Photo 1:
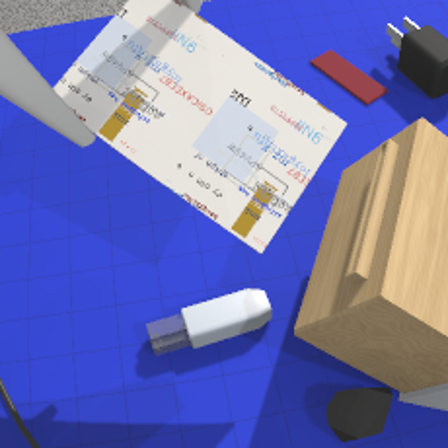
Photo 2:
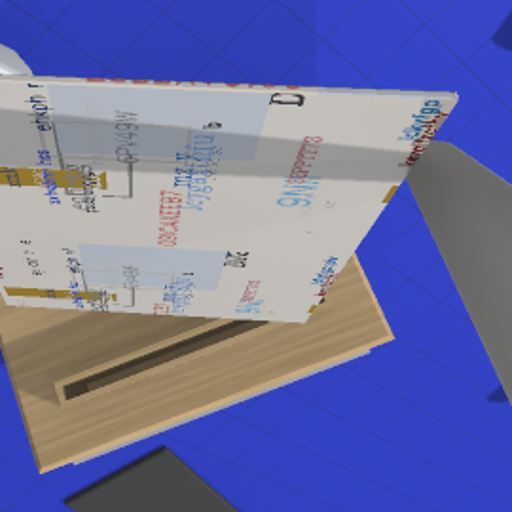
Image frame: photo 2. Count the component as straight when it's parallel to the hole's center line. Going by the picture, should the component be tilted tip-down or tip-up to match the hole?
tip-up
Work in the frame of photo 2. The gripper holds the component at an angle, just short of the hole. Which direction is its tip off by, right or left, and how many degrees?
Left, 5 degrees
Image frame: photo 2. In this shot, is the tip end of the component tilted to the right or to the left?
It's tilted to the left.
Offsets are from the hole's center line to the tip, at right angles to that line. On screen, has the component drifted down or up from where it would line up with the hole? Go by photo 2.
Up
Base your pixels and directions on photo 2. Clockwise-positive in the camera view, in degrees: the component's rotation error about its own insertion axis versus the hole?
23°
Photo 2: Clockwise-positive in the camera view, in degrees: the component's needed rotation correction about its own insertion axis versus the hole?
-23°
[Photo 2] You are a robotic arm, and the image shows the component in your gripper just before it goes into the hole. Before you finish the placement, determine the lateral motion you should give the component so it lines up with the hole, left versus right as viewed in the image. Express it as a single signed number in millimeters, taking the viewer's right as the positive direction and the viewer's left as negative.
+6.1 mm
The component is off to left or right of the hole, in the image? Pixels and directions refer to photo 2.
Left
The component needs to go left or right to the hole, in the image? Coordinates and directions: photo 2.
Right
